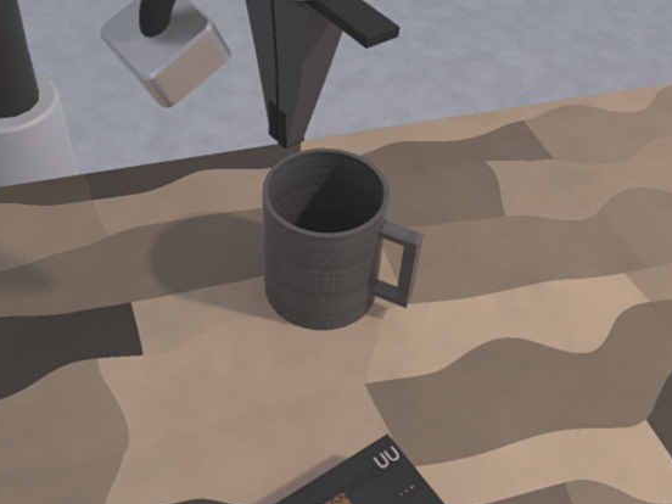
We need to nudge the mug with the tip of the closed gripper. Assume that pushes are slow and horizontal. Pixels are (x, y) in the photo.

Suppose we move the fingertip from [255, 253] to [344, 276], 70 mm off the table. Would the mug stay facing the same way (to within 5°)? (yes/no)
no
